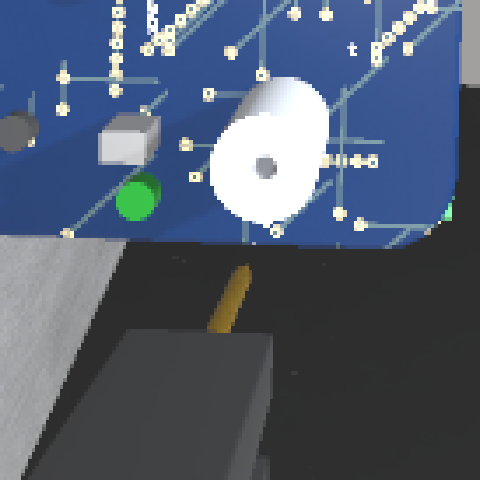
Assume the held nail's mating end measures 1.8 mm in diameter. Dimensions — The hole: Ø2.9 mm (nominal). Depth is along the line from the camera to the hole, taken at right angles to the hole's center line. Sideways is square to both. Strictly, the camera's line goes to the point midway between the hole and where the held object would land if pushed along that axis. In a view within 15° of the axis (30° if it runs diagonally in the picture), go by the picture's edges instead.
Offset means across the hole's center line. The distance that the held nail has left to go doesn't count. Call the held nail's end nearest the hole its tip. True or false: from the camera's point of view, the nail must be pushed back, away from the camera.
False

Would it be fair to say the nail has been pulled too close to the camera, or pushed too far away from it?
pushed

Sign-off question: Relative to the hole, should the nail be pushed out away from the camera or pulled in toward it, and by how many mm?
In toward the camera, 1.5 mm

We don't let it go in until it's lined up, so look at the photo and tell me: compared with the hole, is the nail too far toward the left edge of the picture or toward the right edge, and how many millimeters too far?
Toward the right edge, 2.2 mm

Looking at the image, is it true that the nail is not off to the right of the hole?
No

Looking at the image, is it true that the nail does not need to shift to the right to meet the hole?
Yes

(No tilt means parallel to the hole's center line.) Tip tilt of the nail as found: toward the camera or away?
As found, the tip is tilted 5.0° away from the camera.

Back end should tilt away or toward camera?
away

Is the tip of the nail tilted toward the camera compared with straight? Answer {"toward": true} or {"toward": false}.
{"toward": false}
